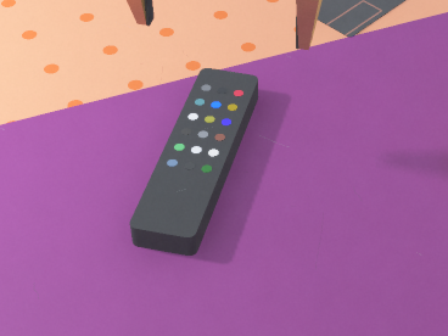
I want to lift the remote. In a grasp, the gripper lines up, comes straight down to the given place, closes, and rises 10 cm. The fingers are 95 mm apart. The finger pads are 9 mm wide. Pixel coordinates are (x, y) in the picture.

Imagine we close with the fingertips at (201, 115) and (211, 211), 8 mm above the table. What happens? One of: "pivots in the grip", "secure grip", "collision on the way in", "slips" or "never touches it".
collision on the way in
